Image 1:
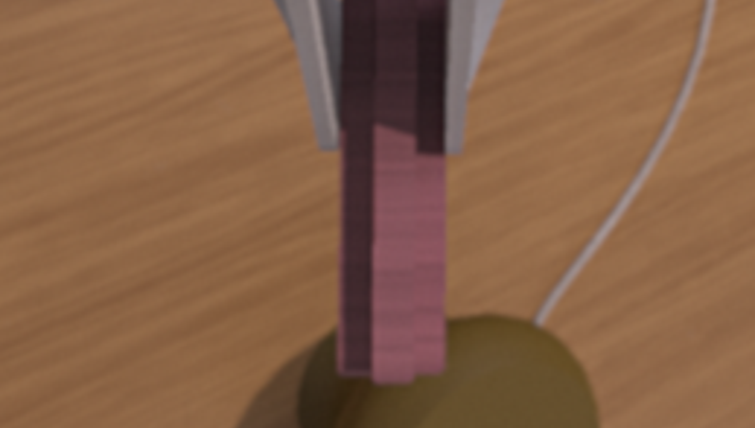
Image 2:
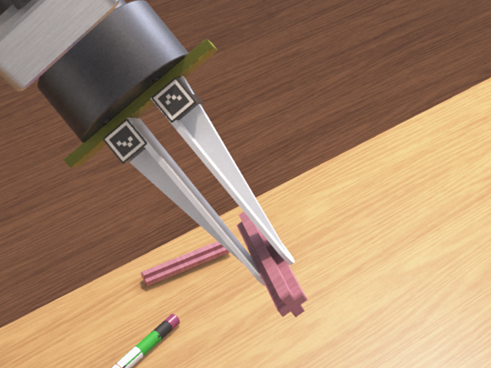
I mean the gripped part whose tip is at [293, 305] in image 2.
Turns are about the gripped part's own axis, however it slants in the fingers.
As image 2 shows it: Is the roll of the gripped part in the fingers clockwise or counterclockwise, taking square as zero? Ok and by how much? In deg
Clockwise, 4.8°

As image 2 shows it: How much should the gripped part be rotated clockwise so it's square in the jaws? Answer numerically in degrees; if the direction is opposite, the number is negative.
-4.8
